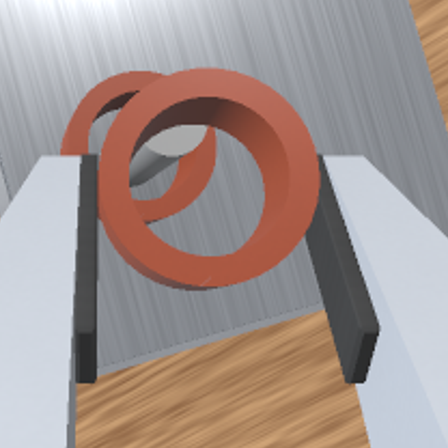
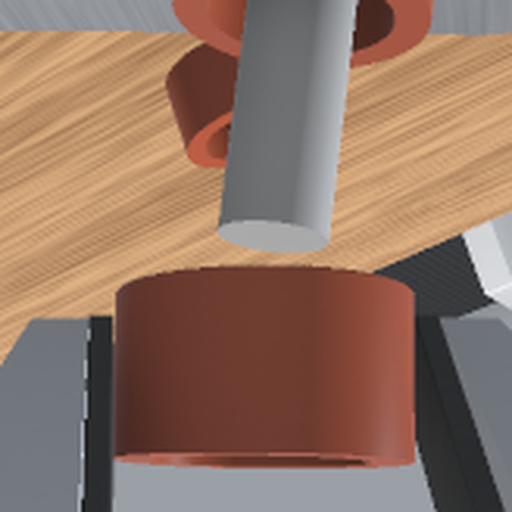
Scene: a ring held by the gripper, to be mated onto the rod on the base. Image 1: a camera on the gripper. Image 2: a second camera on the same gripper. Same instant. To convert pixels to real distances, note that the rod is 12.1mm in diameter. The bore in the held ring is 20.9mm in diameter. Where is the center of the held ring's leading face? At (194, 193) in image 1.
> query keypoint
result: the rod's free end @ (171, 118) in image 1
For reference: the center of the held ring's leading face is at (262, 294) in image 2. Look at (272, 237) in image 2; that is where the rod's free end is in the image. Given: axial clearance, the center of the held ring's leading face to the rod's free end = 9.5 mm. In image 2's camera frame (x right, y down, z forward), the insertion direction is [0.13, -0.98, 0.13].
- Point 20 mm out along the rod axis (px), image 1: (201, 90)
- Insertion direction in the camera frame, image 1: [-0.13, 0.09, 0.99]
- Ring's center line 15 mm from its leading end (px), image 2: (261, 447)
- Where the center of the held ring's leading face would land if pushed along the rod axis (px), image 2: (274, 201)
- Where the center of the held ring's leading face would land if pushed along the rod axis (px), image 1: (180, 200)
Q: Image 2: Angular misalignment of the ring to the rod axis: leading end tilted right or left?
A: Left
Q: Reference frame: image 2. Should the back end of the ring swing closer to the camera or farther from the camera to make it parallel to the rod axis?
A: Closer
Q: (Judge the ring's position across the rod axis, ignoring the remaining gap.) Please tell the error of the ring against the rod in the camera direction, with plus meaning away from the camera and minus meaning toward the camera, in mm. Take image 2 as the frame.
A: -13 mm
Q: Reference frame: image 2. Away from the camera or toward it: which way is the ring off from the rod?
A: toward
